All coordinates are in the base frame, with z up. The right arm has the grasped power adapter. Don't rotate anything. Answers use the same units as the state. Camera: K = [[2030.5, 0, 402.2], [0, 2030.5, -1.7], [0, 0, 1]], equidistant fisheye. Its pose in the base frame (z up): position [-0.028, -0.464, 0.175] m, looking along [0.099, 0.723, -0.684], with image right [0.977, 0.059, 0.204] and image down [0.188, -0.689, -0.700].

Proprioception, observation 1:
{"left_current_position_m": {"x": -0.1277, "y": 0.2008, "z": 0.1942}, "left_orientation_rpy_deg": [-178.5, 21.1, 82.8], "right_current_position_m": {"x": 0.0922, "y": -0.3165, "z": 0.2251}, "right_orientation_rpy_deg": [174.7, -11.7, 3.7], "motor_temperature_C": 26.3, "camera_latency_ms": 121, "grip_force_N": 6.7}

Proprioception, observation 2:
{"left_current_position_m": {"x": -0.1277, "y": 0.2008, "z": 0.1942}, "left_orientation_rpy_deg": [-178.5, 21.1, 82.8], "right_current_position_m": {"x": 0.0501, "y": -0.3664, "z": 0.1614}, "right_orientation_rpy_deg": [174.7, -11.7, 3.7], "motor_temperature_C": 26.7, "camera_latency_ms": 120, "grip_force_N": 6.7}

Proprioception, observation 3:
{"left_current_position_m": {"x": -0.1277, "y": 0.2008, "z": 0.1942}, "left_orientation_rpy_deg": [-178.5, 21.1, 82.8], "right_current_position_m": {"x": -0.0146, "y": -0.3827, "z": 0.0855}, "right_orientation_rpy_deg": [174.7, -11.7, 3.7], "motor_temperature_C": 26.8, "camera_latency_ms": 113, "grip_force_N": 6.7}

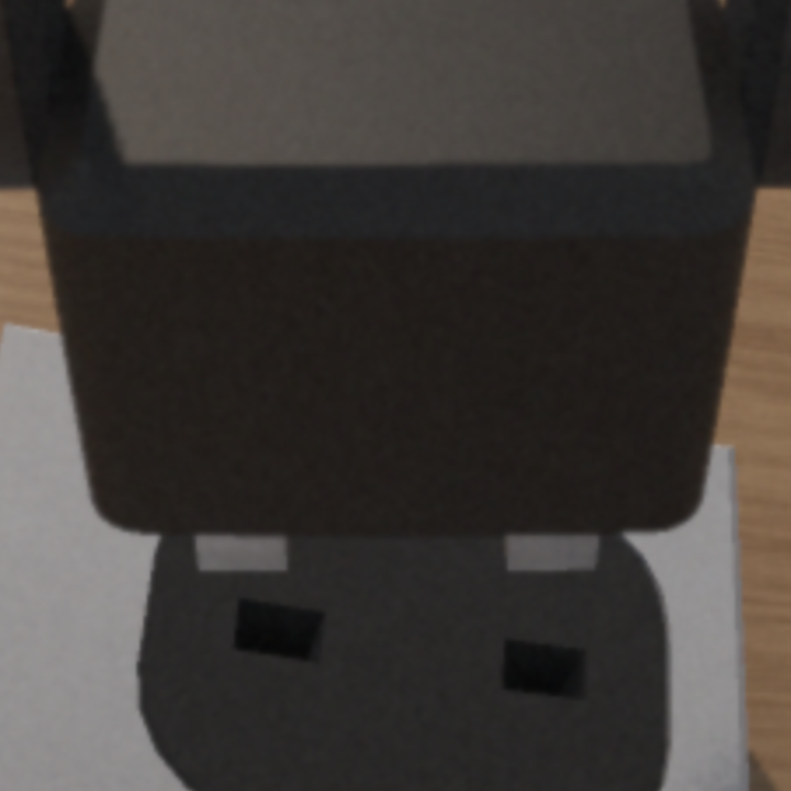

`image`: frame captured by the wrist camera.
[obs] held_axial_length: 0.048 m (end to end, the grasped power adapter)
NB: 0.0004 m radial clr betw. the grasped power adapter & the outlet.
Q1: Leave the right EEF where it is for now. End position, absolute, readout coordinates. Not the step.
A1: {"x": -0.0146, "y": -0.3827, "z": 0.0855}
